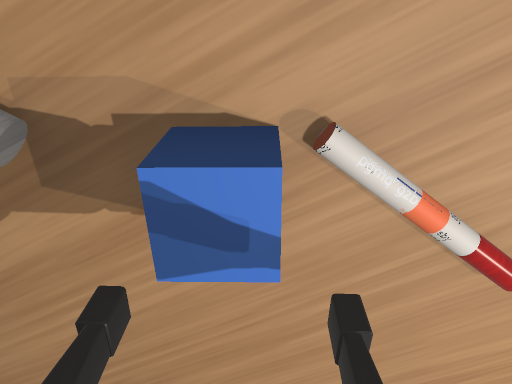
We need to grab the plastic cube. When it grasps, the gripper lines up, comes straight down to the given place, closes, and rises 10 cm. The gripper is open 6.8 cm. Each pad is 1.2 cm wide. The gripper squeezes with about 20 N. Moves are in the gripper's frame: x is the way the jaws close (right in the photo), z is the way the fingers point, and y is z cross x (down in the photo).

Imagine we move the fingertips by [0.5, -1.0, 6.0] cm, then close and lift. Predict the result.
A finger hits the plastic cube on the way in.

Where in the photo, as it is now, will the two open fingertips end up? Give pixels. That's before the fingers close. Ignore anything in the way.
[180, 196] and [322, 201]
